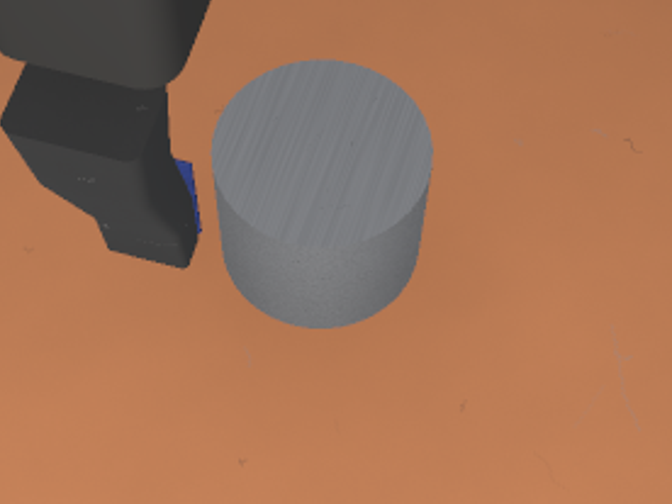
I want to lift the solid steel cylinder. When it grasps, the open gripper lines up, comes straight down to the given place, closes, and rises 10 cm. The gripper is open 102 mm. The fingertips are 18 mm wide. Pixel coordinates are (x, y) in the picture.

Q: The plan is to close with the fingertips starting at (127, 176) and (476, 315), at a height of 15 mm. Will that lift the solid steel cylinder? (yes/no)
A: yes
